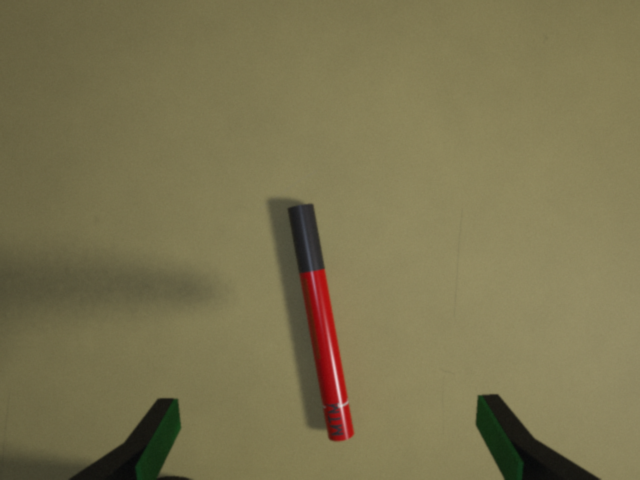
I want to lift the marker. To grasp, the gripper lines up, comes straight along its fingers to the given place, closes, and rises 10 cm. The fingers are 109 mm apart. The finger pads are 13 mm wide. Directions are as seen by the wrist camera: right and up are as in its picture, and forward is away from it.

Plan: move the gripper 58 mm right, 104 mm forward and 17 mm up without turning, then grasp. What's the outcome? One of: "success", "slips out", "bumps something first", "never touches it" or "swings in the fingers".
bumps something first

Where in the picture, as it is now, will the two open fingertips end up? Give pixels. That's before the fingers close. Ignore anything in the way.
(330, 317) and (509, 314)

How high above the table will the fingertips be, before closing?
5 mm
